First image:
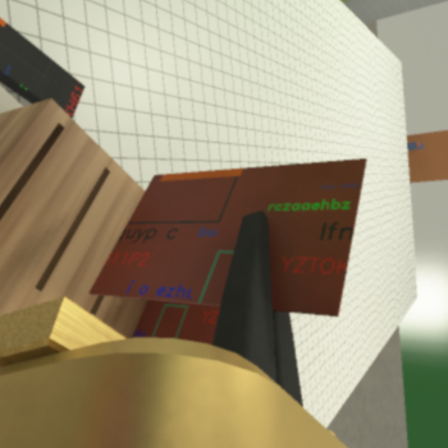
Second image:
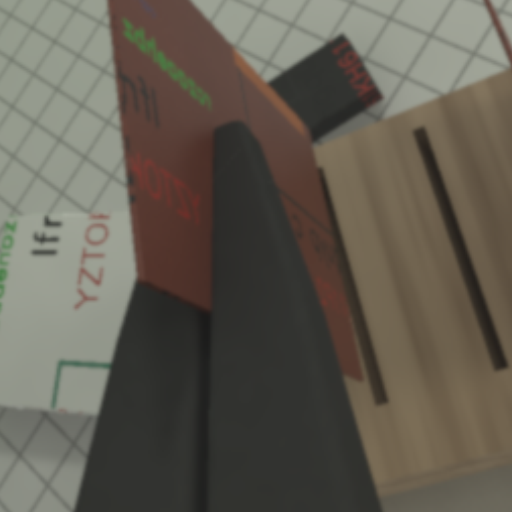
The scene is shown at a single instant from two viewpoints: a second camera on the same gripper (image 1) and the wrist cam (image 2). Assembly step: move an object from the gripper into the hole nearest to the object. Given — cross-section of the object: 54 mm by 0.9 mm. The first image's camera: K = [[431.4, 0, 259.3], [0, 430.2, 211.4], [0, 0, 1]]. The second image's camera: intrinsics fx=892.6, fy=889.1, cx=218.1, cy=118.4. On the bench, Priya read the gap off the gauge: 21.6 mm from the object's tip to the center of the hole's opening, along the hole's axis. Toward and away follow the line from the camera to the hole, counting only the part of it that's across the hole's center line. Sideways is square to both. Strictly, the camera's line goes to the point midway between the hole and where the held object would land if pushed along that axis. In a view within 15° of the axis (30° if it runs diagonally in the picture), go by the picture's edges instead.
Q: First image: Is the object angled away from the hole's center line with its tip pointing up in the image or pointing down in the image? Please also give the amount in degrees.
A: Up, 1.7 degrees
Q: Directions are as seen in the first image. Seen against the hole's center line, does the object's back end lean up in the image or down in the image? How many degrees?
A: Down, 1.7 degrees
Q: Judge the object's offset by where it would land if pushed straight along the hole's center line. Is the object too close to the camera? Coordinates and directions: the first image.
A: No.
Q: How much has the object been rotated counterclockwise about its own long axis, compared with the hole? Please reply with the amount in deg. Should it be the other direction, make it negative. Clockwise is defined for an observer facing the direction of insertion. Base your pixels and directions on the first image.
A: -2.9
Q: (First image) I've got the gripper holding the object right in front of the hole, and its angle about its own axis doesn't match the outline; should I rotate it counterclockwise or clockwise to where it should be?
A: Rotate it 2.9° counterclockwise.
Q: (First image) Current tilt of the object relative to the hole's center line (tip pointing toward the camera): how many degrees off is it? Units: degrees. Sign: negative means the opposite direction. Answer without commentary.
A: +2.9
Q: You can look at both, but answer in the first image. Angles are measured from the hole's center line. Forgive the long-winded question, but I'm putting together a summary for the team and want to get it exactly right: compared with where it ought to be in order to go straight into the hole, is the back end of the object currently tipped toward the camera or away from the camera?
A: Away
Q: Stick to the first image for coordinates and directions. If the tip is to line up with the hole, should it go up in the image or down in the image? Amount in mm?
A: Up, 3 mm
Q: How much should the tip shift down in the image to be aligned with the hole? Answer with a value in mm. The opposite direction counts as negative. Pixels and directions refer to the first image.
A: -3
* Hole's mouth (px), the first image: (76, 224)
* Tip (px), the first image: (124, 229)
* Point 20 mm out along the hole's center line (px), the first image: (111, 222)
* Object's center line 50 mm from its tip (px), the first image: (242, 228)
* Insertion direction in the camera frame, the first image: [-0.86, 0.05, 0.50]
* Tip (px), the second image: (333, 247)
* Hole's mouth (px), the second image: (347, 278)
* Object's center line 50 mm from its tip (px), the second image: (234, 166)
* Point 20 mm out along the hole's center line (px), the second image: (313, 259)
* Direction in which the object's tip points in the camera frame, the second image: [0.41, 0.37, 0.83]
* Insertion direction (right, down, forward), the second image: [0.47, 0.35, 0.81]
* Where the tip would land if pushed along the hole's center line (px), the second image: (368, 269)
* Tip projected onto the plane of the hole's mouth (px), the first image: (86, 230)
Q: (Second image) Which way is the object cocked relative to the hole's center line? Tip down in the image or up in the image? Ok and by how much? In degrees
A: Down, 2.7 degrees
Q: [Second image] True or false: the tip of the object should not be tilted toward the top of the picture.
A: False
